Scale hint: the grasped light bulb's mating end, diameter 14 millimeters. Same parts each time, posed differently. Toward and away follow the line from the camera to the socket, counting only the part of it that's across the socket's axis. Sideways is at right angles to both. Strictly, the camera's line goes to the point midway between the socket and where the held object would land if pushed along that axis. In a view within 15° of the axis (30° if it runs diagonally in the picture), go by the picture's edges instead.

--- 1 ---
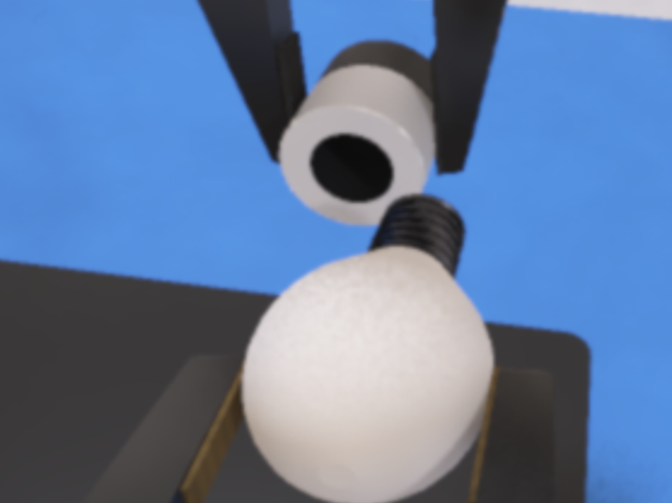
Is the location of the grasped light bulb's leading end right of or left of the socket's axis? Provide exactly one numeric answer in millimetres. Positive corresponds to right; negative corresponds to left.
14.6

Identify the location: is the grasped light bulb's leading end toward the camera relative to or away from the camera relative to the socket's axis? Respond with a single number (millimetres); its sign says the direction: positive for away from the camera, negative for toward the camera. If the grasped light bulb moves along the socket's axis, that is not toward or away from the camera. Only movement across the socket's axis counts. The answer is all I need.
-7.3

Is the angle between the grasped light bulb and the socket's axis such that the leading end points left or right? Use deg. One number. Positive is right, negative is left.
1

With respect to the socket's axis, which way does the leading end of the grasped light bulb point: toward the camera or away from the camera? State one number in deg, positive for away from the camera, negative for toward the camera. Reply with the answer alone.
-1
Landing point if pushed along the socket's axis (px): (443, 167)

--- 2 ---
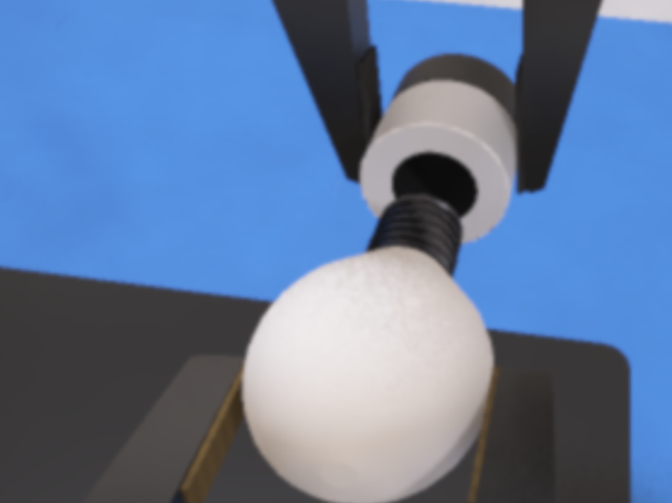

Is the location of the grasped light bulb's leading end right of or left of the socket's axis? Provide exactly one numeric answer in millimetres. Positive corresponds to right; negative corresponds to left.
0.0

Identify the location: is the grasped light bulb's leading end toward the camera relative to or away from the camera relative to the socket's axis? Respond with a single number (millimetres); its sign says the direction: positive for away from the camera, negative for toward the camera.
0.0

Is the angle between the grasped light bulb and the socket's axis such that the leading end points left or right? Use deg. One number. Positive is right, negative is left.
0

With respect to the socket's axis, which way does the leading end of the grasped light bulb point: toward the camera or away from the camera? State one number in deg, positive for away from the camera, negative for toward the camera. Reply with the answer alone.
0
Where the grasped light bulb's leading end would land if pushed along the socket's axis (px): (434, 188)
